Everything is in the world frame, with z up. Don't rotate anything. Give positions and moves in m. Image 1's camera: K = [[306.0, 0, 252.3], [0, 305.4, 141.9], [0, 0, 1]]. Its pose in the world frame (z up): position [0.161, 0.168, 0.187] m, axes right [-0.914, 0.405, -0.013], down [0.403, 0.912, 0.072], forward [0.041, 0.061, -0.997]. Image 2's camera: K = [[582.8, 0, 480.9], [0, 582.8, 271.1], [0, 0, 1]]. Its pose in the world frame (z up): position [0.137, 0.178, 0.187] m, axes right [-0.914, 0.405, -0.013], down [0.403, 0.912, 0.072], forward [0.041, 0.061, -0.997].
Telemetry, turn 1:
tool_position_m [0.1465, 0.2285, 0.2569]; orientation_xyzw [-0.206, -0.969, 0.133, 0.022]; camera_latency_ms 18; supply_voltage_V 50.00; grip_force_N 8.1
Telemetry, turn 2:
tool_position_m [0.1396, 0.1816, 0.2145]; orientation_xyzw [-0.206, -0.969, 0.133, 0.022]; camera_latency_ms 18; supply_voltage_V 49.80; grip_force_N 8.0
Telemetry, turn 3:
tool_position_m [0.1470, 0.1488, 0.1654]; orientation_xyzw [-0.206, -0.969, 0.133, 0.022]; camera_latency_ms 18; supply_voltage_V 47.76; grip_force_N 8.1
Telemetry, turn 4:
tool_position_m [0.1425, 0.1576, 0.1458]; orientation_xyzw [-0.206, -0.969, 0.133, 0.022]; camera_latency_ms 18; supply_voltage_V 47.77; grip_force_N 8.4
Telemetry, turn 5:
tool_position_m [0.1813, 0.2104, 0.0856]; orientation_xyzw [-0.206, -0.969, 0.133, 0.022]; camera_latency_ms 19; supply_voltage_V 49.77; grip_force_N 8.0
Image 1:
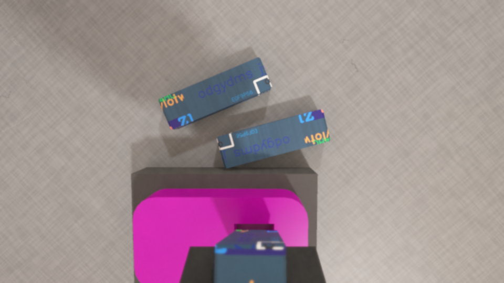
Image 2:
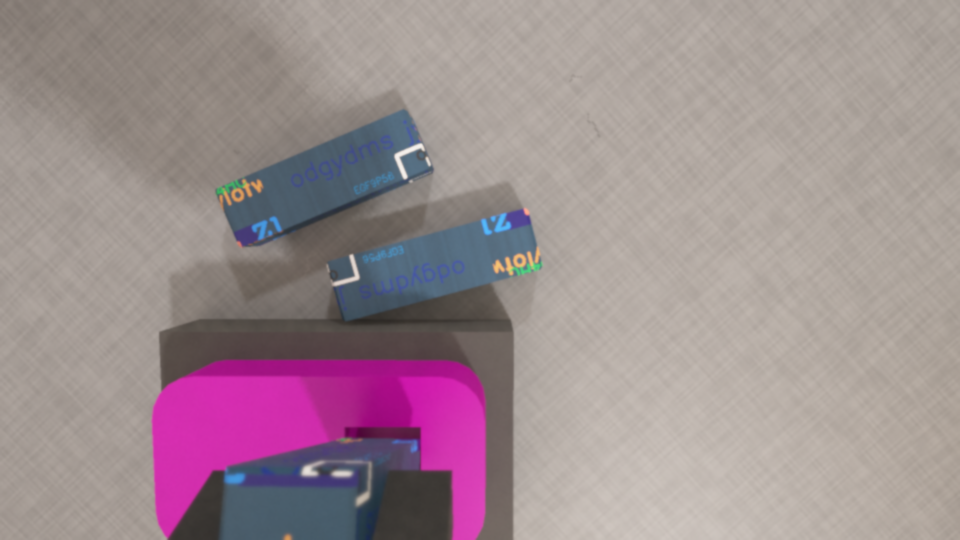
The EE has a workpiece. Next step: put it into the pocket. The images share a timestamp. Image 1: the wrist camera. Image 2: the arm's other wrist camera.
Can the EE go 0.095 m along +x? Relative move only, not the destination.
[0.0950, 0.0000, 0.0000]
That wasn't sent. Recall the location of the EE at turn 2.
[0.1396, 0.1816, 0.2145]
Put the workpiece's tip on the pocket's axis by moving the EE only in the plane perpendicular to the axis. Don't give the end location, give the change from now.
[0.0011, -0.0004, 0.0000]
